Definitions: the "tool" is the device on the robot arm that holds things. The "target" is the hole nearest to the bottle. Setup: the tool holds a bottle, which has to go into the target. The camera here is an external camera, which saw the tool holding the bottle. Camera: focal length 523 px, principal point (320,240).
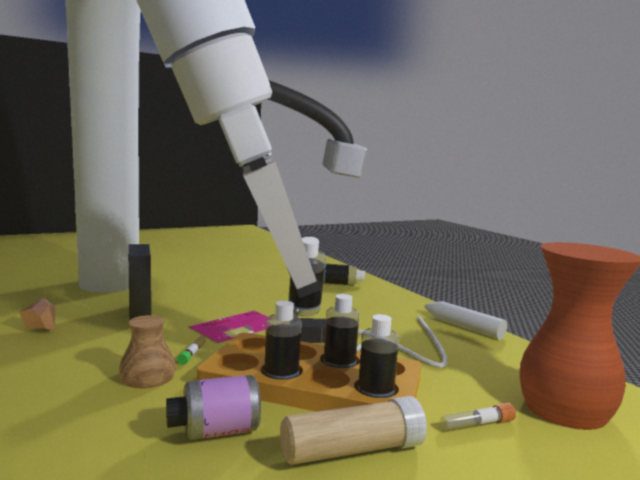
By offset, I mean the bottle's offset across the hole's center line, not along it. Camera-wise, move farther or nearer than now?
Farther
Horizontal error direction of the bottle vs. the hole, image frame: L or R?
R
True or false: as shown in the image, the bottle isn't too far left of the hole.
True
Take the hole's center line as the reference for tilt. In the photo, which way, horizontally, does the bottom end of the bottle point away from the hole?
Left
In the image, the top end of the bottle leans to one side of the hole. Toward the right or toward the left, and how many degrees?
Toward the right, 1.8°
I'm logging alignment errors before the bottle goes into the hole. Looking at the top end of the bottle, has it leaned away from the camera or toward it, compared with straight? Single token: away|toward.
toward
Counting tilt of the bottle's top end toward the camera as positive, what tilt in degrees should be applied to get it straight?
-13.4°
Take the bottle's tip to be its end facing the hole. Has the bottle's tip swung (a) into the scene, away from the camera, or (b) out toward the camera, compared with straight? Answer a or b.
a
